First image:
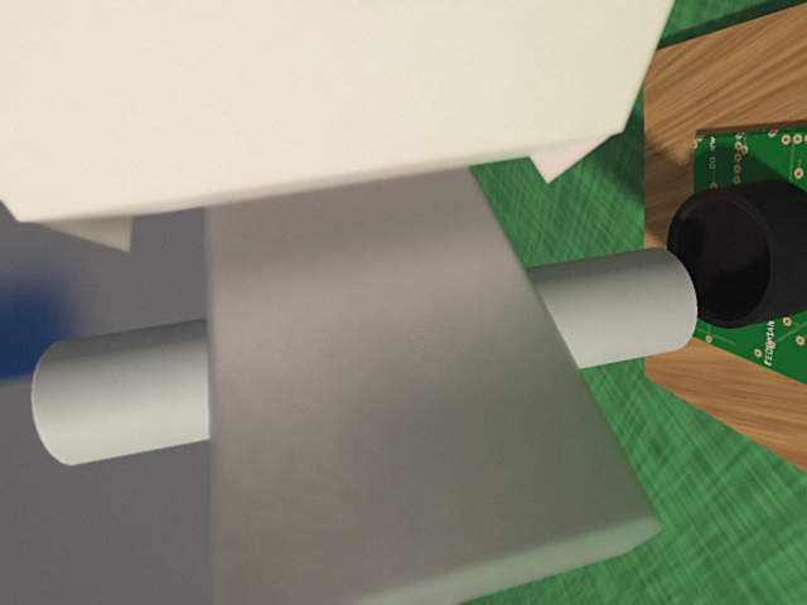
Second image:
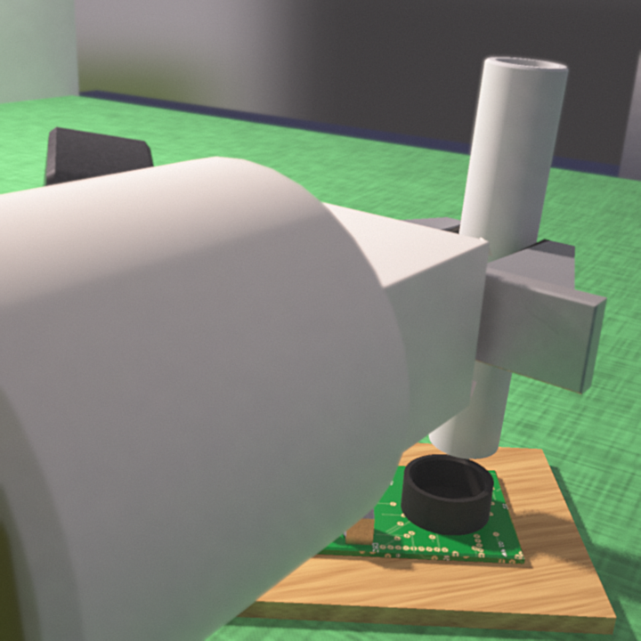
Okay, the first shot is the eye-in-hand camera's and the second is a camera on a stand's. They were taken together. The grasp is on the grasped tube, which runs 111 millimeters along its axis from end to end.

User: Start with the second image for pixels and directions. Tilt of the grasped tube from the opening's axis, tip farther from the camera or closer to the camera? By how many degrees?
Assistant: farther, 1°
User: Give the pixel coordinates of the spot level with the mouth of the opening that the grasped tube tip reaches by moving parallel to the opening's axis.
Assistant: (460, 464)
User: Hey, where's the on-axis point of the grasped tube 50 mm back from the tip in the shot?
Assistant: (489, 286)
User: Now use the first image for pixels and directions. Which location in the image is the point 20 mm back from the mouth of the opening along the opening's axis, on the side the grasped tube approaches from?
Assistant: (620, 278)
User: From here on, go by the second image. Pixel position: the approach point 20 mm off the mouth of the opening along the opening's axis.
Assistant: (455, 417)
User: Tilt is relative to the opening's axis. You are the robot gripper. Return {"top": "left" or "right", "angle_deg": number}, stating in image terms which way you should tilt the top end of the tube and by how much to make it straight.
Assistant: {"top": "left", "angle_deg": 2}
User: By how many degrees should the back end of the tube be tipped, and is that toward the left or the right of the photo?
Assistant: 2°, toward the left.
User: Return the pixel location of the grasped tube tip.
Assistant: (463, 440)
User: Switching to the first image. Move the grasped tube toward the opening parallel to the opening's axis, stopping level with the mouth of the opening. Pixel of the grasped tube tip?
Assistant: (696, 291)
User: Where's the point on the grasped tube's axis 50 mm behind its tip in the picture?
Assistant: (416, 341)
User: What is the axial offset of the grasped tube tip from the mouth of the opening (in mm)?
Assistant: 8.4 mm
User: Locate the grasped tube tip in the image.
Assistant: (659, 299)
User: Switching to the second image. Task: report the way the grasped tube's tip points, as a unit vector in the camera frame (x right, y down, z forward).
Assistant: [-0.08, 0.92, 0.39]
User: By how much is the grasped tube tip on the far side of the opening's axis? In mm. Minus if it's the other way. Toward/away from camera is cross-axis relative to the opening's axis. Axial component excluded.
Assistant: 8.2
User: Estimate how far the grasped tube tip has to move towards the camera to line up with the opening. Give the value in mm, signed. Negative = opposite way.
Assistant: 8.2
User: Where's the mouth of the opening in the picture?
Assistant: (448, 476)
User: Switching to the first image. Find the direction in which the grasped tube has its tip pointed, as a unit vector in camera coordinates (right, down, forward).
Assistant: [0.98, -0.16, 0.14]
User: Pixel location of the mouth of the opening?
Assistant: (715, 259)
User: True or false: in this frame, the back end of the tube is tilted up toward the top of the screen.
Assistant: True
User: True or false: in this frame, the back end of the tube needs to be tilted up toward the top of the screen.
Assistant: False
